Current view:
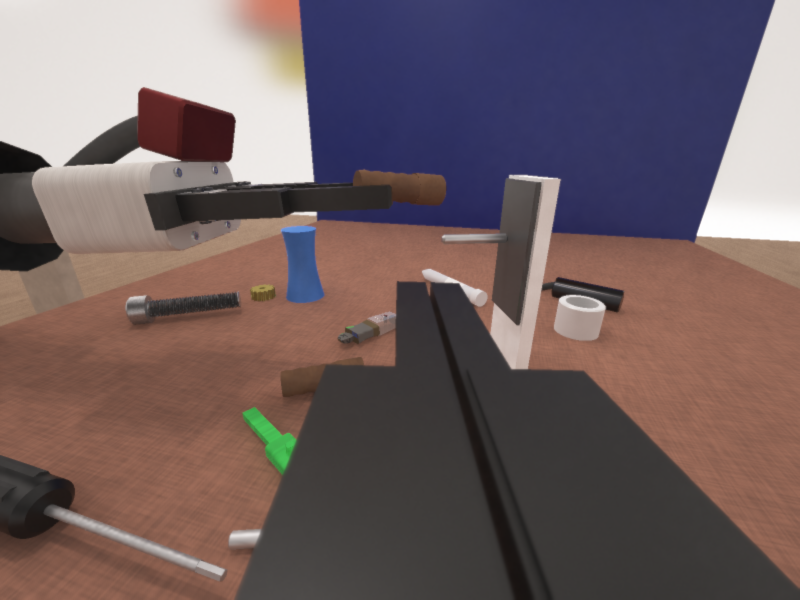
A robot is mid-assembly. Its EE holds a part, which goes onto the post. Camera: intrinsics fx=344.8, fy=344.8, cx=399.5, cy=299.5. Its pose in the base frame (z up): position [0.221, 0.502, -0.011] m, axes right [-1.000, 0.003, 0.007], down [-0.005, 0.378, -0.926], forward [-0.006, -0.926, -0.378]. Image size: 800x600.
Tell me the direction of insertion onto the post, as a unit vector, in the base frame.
[-0.99, -0.12, 0.00]

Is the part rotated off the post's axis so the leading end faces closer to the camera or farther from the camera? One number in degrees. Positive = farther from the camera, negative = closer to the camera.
+18

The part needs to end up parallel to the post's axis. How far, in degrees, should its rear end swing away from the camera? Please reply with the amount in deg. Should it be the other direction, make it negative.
+18

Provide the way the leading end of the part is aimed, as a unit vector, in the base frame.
[-0.91, -0.41, -0.08]

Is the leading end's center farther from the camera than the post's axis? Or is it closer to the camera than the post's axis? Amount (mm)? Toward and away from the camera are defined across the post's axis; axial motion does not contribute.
Can't tell exactly from this view: somewhere between 6 mm closer and 5 mm farther. I'd look again from closer, or from another side.

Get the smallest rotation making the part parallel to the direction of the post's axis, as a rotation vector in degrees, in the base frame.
[-1, 5, -17]

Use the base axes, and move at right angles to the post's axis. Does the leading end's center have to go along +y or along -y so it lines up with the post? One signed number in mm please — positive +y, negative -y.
0

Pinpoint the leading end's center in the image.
(438, 190)

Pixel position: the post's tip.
(441, 239)

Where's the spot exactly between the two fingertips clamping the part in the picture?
(394, 193)

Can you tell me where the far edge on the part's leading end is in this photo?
(431, 191)

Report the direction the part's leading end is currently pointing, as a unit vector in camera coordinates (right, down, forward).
[0.91, -0.07, 0.41]

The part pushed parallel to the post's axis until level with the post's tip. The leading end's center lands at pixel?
(444, 190)

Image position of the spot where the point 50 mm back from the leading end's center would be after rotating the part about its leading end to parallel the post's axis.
(354, 190)
